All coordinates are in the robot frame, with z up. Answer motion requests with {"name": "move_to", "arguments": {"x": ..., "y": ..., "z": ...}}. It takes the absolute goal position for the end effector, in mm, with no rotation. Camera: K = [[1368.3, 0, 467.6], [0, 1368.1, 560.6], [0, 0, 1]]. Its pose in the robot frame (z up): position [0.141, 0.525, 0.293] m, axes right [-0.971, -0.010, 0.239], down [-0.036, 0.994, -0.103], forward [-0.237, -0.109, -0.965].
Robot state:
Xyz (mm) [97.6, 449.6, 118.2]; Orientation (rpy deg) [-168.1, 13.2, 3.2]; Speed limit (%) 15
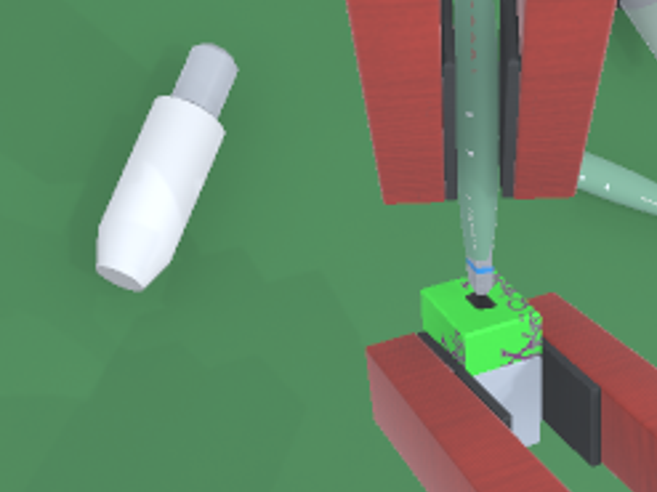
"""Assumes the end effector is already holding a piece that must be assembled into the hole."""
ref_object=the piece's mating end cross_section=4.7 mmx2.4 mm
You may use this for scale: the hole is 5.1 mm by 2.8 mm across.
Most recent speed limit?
15%

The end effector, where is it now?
[97.6, 449.6, 118.2]

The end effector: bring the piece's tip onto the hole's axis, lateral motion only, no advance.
{"name": "move_to", "arguments": {"x": 97.5, "y": 449.6, "z": 118.2}}

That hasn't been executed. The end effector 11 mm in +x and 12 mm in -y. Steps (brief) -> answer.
Now at [97.6, 449.6, 118.2]
Move by [11.0, -12.0, 0.0]
x: 97.6 + 11.0 = 108.6
y: 449.6 - 12.0 = 437.6
z: 118.2 + 0.0 = 118.2
Answer: {"name": "move_to", "arguments": {"x": 108.6, "y": 437.6, "z": 118.2}}
